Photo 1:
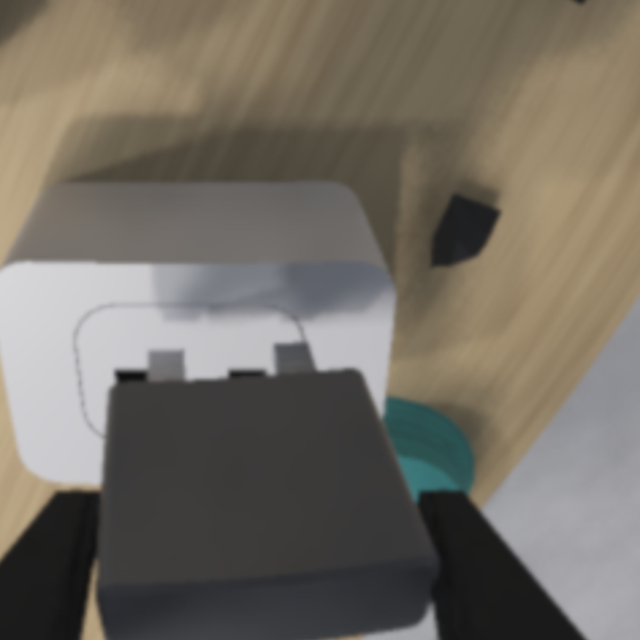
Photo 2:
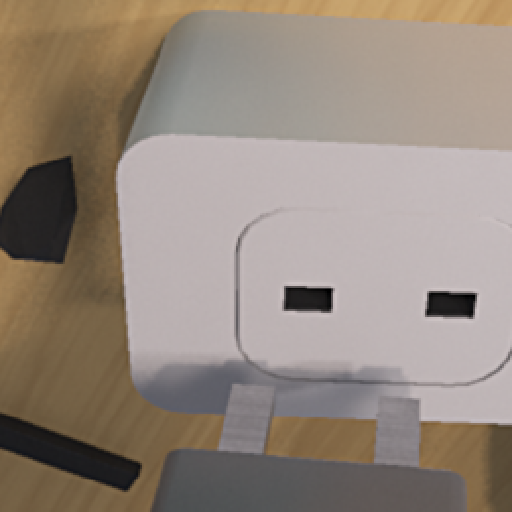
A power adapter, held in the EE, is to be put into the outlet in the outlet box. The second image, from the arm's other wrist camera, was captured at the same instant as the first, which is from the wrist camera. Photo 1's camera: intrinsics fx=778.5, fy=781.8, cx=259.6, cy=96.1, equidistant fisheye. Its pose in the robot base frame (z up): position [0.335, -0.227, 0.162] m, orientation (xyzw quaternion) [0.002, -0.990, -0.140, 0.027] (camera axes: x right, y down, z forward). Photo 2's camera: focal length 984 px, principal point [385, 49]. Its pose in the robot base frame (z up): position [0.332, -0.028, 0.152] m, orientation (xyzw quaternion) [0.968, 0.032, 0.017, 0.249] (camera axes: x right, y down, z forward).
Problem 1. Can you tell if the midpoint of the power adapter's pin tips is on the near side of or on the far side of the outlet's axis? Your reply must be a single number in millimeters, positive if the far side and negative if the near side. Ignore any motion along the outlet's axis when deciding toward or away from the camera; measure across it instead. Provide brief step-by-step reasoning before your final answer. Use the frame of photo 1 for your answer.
Photo 1: tip at [228, 354], outlet at [190, 380]
Photo 2: tip at [326, 398], outlet at [379, 302]
Let g be the gap along the axis, d the offset away from photo 1's camera, and s the offset to the right in photo 1
s ≈ 7.0 mm
In photo 1 it looks -5.0 mm out along the axis: 0.6 g + 0.8 d - 0.03 s = -5.0
In photo 2 it looks 13.9 mm out along the axis: 0.69 g - 0.72 d - 0.08 s = 13.9
Solving: g = 8.3 mm, d = -12.2 mm
Answer: -12.2
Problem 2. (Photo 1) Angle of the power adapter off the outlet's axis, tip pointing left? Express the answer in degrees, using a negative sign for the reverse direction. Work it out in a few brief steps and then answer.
Tip at [228, 354]
50 mm back along its center line: [263, 571]
If it were straight, that would be at [236, 573]
The difference has a component of 26.7 px right
At about 7.99 px/mm, that's 26.7 / 7.99 = 3.3 mm
Its tail end leans asin(3.3 / 50) = 4° that way, so its tip points left
Answer: +4
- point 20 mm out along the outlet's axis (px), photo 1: [188, 448]
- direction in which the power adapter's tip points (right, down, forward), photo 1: [-0.12, -0.27, 0.95]
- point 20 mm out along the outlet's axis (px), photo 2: [381, 406]
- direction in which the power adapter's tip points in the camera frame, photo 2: [0.05, -0.48, 0.88]
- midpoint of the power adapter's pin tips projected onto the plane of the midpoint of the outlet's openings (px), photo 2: [328, 356]
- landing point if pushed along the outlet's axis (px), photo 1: [227, 329]
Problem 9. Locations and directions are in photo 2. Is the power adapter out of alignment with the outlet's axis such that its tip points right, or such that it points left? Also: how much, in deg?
right, 4°
